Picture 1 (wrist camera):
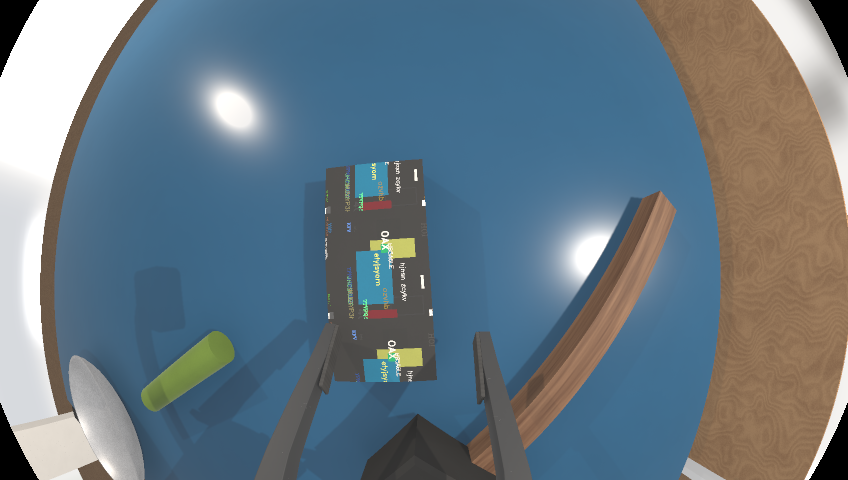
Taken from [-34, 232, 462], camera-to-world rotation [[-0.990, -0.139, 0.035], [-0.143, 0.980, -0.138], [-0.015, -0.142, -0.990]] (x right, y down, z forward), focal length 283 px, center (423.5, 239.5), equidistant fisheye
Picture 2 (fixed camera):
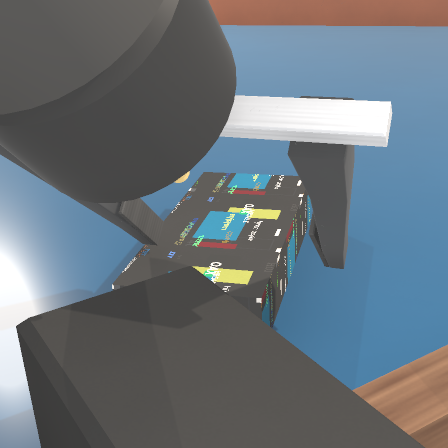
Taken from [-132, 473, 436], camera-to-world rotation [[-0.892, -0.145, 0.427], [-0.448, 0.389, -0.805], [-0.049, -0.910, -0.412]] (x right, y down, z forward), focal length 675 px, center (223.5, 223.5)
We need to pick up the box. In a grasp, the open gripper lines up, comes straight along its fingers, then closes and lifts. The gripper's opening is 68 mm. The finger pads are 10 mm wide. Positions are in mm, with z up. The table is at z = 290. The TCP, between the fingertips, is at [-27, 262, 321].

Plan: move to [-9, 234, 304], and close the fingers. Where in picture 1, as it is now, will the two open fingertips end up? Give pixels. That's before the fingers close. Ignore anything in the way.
[327, 272] and [444, 278]

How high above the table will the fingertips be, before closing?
14 mm

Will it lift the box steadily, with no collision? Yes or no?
Yes
